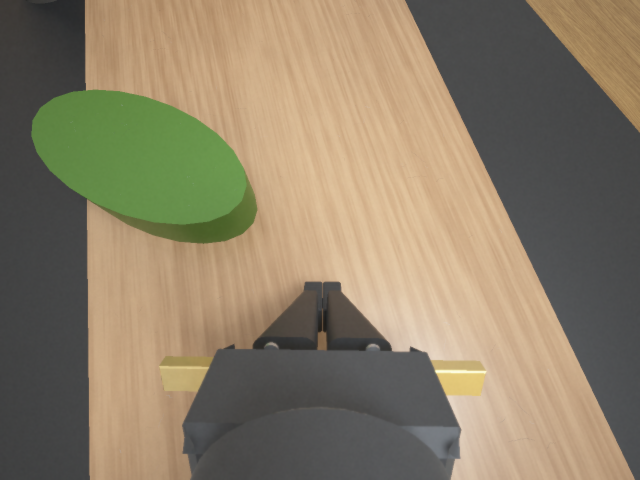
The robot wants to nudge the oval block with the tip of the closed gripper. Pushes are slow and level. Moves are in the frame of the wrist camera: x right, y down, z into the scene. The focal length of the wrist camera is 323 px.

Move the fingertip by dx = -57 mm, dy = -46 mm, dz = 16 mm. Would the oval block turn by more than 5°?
No

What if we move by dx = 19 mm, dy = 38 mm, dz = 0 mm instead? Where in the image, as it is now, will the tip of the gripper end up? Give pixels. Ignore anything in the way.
[357, 363]

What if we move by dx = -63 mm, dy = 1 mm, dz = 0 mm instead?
[203, 293]

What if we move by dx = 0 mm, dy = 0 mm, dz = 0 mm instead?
[323, 291]

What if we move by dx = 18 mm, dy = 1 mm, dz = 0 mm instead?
[356, 293]
